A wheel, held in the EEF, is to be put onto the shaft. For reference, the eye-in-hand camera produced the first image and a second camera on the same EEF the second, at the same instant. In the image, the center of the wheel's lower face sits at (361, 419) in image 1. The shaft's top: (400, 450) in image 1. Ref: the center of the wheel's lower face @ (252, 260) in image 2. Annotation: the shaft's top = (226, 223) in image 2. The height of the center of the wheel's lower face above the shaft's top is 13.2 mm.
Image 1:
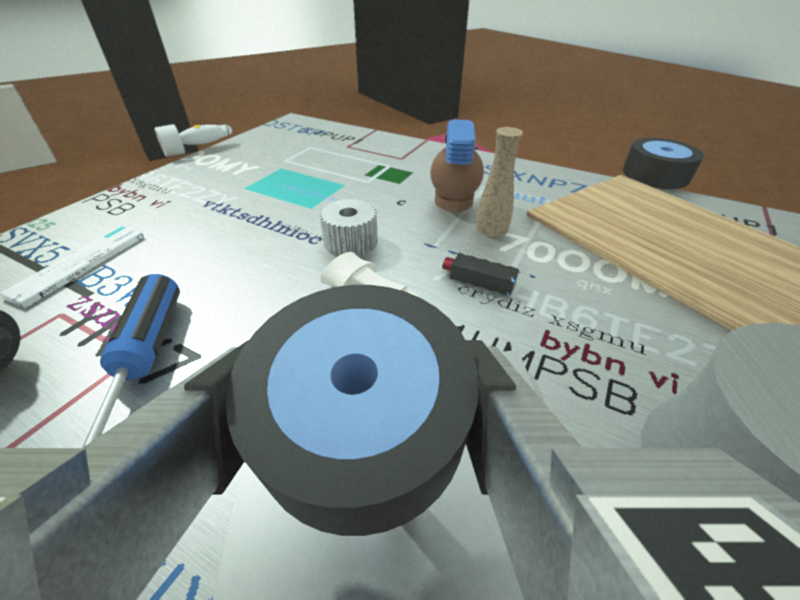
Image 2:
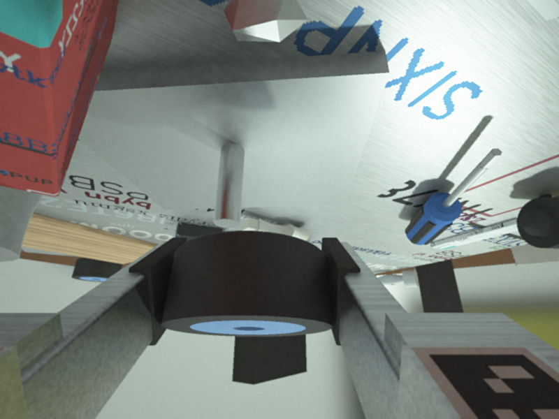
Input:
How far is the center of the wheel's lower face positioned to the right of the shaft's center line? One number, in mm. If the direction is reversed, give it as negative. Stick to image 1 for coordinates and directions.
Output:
-9.6
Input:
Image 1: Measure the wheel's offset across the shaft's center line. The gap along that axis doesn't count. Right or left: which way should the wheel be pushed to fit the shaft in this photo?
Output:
It should be pushed to the right.
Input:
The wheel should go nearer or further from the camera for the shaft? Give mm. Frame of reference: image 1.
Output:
Nearer, 1.8 mm.
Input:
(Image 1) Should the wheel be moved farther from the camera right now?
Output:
No
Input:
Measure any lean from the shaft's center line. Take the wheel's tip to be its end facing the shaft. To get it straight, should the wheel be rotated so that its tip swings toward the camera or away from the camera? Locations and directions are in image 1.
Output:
Toward the camera
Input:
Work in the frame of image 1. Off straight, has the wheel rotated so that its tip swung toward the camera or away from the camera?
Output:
Away from the camera
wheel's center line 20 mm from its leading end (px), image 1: (355, 378)
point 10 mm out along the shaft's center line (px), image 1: (400, 431)
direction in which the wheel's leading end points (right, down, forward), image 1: [0.00, 0.66, 0.75]
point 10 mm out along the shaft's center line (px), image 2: (224, 250)
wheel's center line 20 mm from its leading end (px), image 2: (249, 322)
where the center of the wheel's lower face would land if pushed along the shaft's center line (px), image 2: (253, 224)
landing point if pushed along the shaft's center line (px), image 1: (364, 446)
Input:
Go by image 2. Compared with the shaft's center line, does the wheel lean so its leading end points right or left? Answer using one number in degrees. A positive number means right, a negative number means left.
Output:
+1
